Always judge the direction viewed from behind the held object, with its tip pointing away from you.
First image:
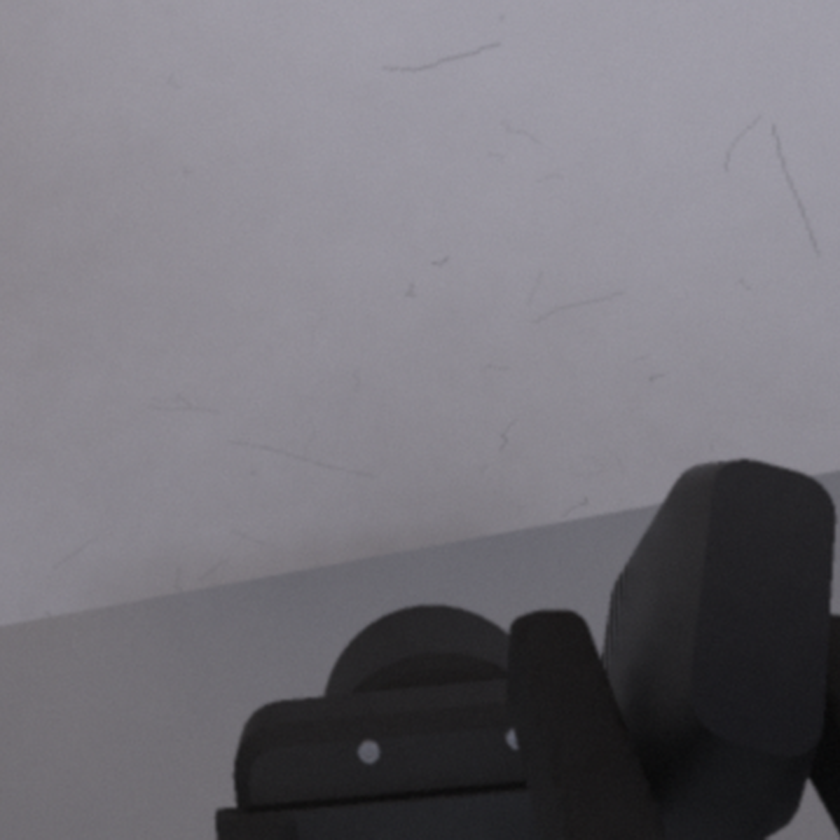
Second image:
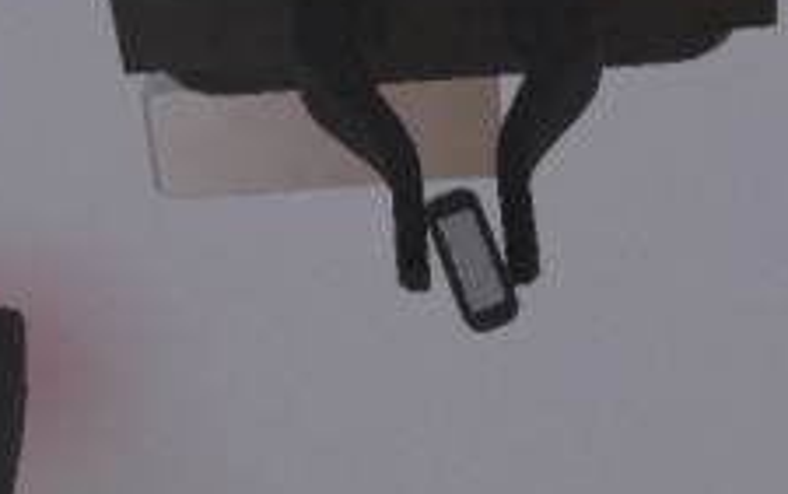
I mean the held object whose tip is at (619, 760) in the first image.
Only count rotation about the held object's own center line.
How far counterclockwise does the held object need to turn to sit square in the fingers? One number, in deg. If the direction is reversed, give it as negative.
16.6

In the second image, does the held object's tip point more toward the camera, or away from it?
toward

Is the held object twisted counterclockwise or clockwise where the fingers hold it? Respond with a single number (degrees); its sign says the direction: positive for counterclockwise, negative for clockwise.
-16.6
